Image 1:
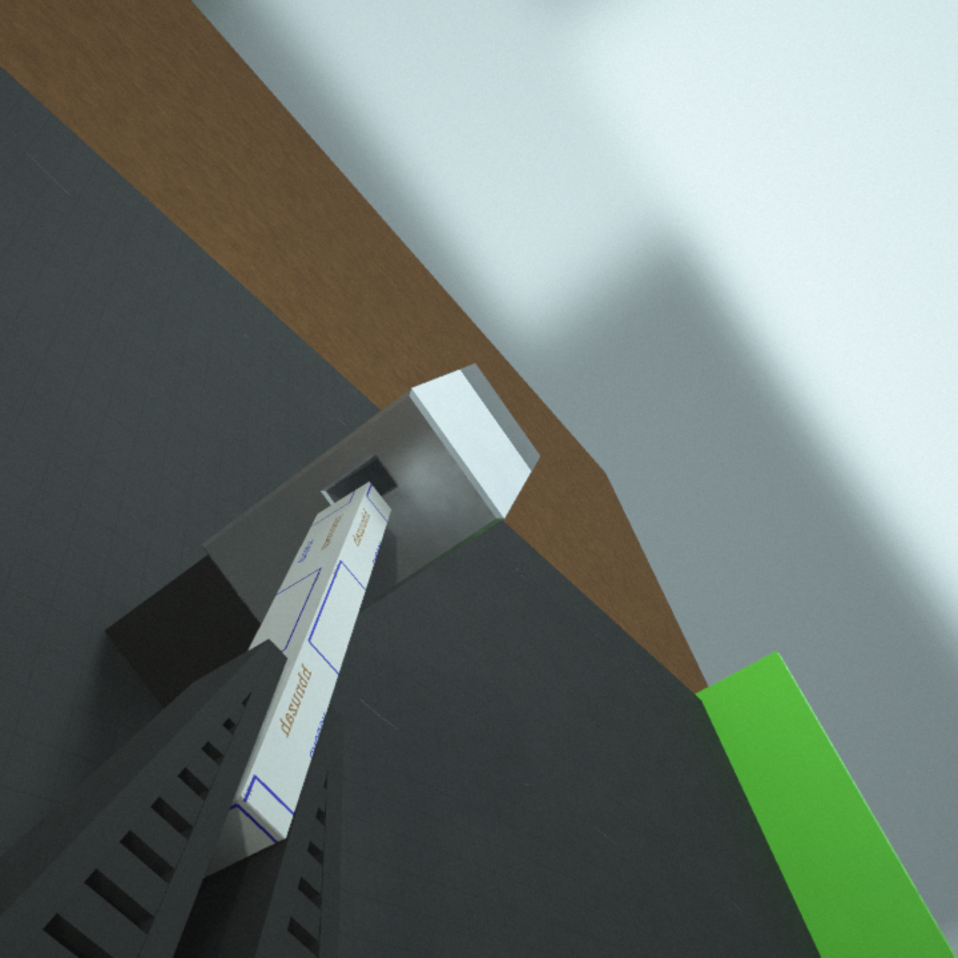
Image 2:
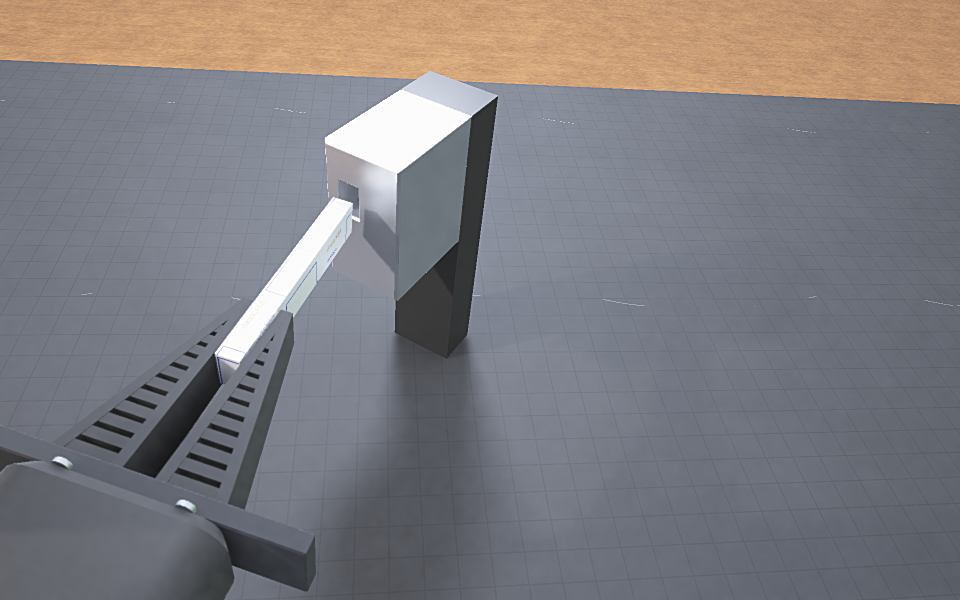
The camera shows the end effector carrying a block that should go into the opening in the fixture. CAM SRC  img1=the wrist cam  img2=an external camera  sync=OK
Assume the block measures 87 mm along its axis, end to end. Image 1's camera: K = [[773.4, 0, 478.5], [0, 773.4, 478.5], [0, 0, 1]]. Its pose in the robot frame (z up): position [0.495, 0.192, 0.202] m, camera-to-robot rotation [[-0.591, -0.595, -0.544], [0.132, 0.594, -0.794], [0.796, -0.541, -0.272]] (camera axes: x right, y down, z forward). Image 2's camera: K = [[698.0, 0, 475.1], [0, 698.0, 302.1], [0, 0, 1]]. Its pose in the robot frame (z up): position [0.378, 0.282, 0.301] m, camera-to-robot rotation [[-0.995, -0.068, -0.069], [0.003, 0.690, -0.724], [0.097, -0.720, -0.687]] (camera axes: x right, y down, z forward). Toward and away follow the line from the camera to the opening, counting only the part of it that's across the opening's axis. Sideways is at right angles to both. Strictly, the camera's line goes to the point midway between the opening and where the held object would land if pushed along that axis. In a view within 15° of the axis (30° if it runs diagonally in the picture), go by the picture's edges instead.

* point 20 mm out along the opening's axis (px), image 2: (317, 224)
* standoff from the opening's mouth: 8.3 mm
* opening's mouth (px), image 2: (349, 200)
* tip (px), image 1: (354, 511)
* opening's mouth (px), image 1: (360, 489)
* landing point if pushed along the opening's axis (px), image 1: (366, 502)
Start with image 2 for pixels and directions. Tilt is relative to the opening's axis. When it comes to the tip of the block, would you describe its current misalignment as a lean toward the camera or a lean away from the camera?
Away
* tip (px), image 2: (342, 214)
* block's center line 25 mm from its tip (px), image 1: (329, 570)
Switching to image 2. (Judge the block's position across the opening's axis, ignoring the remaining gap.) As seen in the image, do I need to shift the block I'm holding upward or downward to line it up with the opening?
upward
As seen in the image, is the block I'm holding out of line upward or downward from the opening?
downward
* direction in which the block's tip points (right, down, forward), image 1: [0.04, -0.41, 0.91]
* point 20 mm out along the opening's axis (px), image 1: (328, 511)
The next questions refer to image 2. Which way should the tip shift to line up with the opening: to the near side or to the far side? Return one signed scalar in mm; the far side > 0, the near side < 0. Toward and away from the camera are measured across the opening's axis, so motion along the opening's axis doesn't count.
+1.5
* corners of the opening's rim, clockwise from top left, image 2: (339, 181), (357, 188), (358, 219), (340, 212)
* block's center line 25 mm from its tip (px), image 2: (315, 252)
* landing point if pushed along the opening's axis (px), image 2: (355, 204)
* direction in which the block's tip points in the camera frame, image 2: [0.27, -0.65, 0.71]
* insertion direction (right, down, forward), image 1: [0.18, -0.21, 0.96]
